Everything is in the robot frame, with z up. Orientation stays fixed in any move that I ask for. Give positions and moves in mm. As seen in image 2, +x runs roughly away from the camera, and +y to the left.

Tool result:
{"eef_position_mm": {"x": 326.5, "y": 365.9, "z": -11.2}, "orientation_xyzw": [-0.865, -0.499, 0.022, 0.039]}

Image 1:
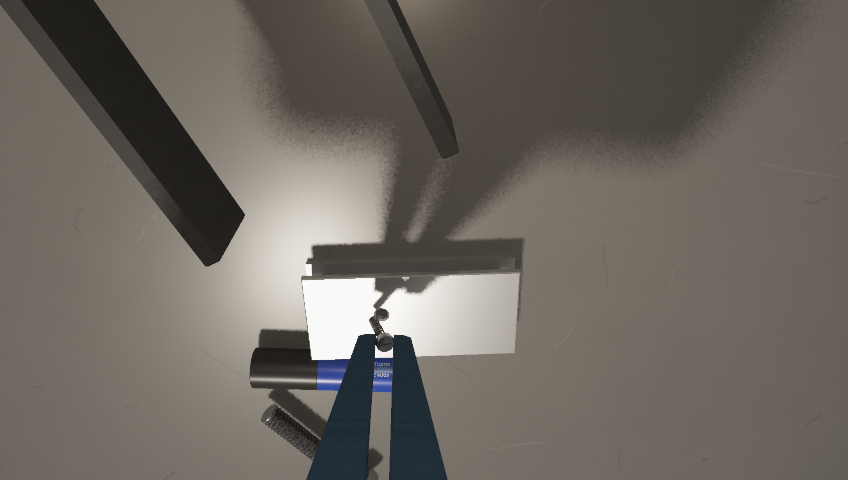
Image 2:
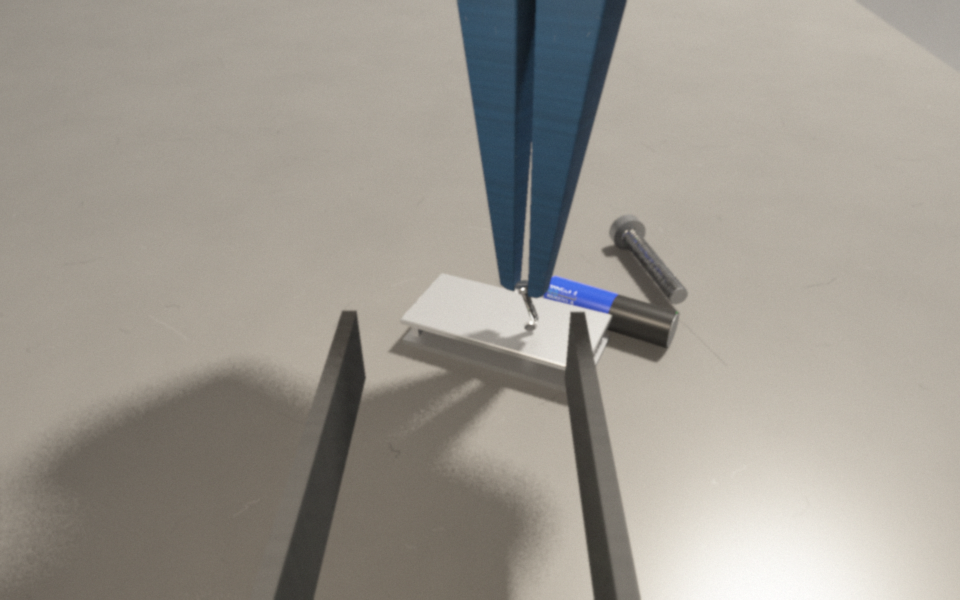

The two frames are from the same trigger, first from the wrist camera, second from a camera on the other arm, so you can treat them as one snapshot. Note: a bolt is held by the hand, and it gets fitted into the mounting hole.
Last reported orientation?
[-0.865, -0.499, 0.022, 0.039]
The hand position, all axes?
{"x": 326.5, "y": 365.9, "z": -11.2}
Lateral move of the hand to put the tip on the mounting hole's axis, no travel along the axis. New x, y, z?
{"x": 328.5, "y": 367.7, "z": -11.2}
